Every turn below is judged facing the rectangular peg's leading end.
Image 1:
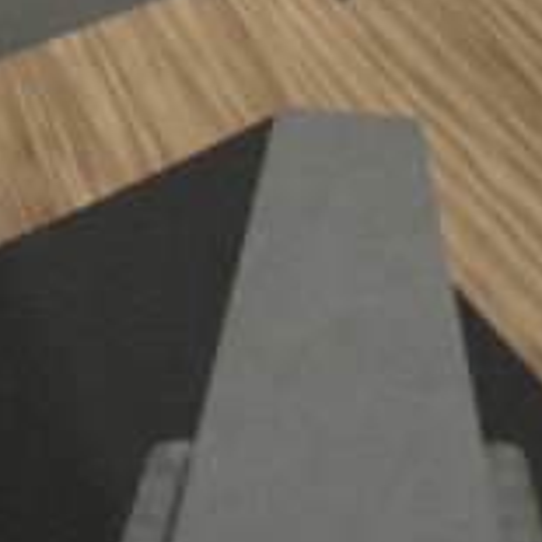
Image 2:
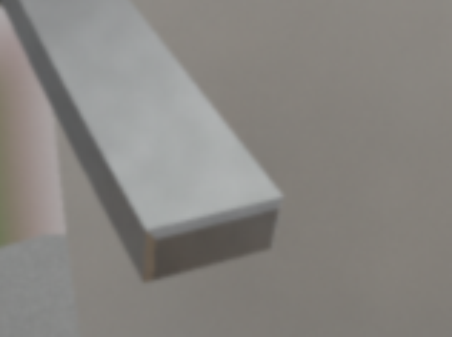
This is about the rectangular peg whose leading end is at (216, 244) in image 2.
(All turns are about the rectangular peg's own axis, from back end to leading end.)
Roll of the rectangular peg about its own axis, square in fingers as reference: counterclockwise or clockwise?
counterclockwise
